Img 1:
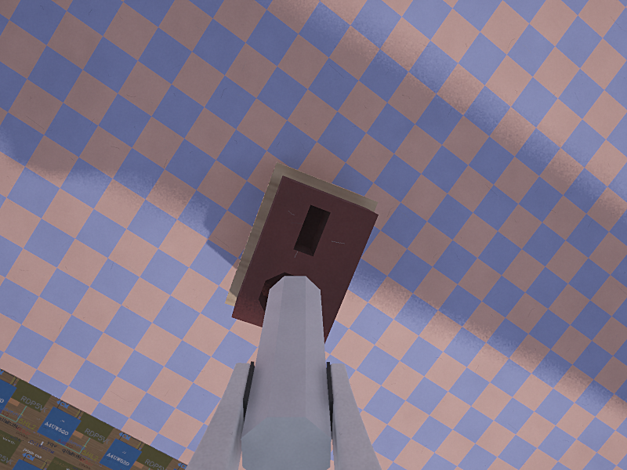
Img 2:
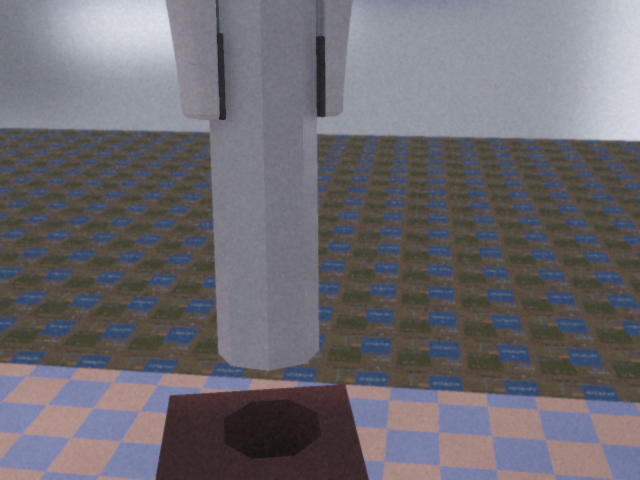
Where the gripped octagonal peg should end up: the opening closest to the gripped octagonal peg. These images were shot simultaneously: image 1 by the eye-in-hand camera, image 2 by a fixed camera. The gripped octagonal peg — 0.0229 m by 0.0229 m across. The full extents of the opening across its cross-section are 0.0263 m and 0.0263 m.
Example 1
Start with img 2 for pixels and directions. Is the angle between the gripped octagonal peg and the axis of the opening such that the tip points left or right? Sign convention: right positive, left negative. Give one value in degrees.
-1

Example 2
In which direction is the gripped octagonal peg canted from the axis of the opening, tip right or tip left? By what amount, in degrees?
1° left

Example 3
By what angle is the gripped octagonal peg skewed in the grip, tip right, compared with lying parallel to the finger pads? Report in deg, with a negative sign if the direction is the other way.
0

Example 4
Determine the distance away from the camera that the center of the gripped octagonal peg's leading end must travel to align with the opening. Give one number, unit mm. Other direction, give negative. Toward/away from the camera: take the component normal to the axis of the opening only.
10

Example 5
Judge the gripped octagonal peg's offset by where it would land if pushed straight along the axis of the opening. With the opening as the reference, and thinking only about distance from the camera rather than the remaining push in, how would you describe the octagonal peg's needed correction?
Further from the camera

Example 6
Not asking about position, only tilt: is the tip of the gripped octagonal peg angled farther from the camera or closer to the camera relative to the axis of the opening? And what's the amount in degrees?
9° closer
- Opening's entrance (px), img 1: [285, 298]
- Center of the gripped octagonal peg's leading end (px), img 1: [294, 299]
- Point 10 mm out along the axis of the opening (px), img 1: [285, 304]
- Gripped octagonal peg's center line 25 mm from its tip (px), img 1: [293, 327]
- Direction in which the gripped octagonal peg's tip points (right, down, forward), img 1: [-0.02, -0.32, 0.95]
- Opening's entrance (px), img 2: [271, 427]
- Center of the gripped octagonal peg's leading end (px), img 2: [268, 351]
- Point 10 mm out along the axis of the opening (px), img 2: [270, 395]
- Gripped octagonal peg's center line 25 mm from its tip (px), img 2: [266, 252]
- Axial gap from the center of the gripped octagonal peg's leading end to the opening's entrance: 29 mm
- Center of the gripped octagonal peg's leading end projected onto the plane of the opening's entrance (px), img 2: [272, 450]
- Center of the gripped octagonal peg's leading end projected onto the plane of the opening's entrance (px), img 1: [292, 280]

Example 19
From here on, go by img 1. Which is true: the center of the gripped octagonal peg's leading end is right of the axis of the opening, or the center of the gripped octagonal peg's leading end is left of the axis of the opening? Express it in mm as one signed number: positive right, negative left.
5

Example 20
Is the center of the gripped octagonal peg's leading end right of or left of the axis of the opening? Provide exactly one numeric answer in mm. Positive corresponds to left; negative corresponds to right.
-5
